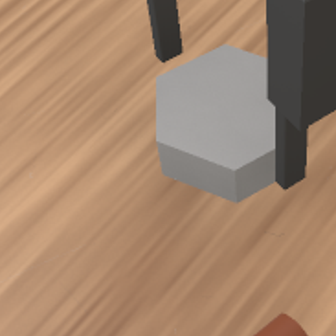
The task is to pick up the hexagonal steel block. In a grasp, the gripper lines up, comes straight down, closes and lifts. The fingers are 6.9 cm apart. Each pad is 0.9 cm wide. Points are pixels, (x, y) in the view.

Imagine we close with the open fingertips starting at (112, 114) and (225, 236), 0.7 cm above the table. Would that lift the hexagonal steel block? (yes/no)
no
